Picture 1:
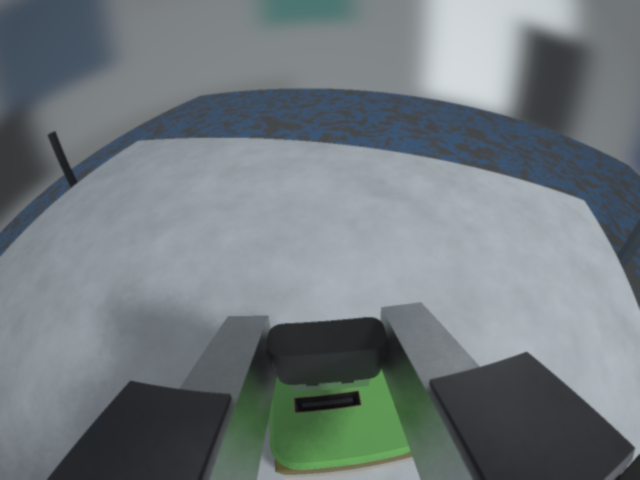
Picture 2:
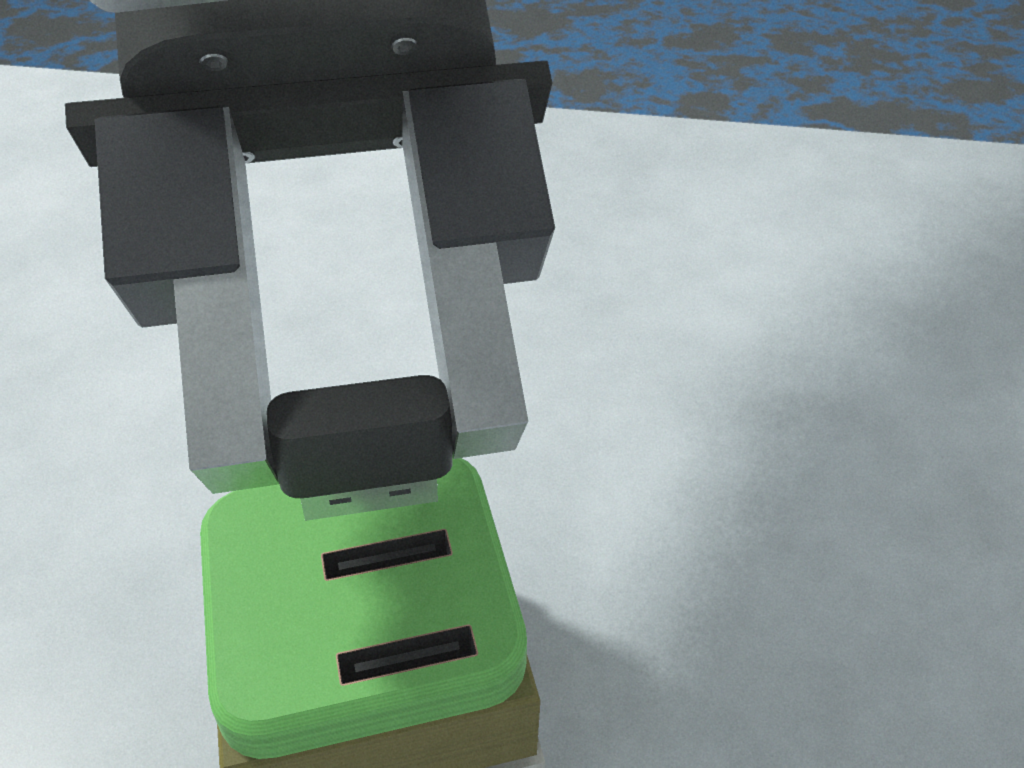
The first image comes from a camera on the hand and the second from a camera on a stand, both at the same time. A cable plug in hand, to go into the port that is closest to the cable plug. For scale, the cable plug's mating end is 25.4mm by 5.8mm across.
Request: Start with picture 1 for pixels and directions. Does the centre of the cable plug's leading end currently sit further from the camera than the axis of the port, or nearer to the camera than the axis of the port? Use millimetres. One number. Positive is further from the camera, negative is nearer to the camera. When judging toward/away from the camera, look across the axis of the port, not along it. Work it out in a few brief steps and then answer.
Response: Picture 1: leading end at (330,382), port at (327,402)
Picture 2: leading end at (370,499), port at (386,554)
Let g be the gap along the axis, d the offset away from picture 1's camera, and s the offset to the right in picture 1
s ≈ 1.7 mm
In picture 1 it looks 6.9 mm out along the axis: 0.31 g + 0.95 d - 0.02 s = 6.9
In picture 2 it looks 10.8 mm out along the axis: 0.57 g - 0.82 d - 0.02 s = 10.8
Solving: g = 20.1 mm, d = 0.7 mm
Answer: 0.7

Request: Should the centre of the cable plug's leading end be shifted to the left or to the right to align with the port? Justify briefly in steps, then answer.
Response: Leading end at (330,382), port at (327,402)
Gap along the axis ≈ 19.9 mm
Pushed straight in, it lands at (331,400)
Its miss has a component of 4.3 px to the right
Scale that way ≈ 2.52 px/mm
Offset = 4.3 / 2.52 = 1.7 mm
Answer: left

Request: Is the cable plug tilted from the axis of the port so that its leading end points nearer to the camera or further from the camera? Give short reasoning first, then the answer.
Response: If it were straight, the cable plug would be seen about 22° from end-on
It's seen about 25° from end-on
Its tail end leans 25 - 22 = 3° further from the camera, so its leading end points nearer to the camera
Answer: nearer

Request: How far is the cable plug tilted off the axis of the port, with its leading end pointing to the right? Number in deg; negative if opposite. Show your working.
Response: Leading end at (330,382)
20 mm back along its center line: (327,352)
If it were straight, that would be at (328,355)
The difference has a component of 0.5 px to the left
At about 3.59 px/mm, that's 0.5 / 3.59 = 0.1 mm
Its tail end leans asin(0.1 / 20) = 0° that way
Answer: 0

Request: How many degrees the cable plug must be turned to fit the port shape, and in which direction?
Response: 3° counterclockwise

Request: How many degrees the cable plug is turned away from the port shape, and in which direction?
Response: 3° clockwise
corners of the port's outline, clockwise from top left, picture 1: (294,398), (358,390), (361,404), (295,412)
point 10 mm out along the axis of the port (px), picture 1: (326,394)
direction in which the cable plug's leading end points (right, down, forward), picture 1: [0.07, 0.83, 0.56]
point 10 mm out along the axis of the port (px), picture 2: (383,525)
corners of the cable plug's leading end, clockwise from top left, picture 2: (303,496), (433,478), (438,502), (305,521)
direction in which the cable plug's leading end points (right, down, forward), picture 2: [-0.03, 0.66, 0.75]
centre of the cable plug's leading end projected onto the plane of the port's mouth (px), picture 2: (379,558)

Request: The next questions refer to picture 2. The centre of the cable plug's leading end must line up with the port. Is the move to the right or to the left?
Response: right

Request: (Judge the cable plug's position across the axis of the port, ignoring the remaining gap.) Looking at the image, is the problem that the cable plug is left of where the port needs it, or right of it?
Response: It's left of it.

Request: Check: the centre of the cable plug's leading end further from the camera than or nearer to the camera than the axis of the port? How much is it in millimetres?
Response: 0.7 mm nearer

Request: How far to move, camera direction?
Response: 0.7 mm away from the camera.

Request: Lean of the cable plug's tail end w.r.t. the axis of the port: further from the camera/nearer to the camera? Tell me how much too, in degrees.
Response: 3° nearer
